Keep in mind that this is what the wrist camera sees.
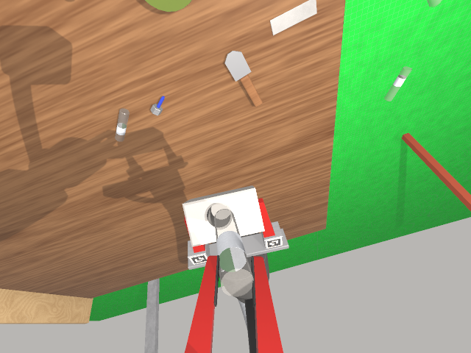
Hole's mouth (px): [218, 216]
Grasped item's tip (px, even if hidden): [224, 217]
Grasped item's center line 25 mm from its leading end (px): [228, 237]
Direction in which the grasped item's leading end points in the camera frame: [-0.14, -0.26, 0.96]
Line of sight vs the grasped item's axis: 26°
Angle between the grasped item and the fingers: 33°

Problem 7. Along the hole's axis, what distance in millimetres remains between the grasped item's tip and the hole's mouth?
Can't tell exactly when looking along the axis: roughly 2 to 18 mm. A look from the side would settle it.
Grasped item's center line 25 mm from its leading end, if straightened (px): [221, 227]
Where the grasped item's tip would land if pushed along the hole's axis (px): [224, 216]

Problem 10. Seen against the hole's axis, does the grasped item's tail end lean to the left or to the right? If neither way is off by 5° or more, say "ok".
Right

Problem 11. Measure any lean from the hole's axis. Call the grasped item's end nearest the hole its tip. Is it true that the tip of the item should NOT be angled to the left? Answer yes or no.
yes

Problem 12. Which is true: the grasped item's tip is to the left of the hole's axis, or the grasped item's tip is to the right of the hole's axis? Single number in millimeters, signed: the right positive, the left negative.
+4.1

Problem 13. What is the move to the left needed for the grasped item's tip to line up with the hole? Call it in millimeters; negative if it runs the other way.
+4.1

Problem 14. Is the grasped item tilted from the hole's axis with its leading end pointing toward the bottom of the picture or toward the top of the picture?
Up

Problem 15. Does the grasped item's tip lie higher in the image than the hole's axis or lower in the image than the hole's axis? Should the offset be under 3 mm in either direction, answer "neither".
neither
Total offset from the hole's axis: 4.2 mm
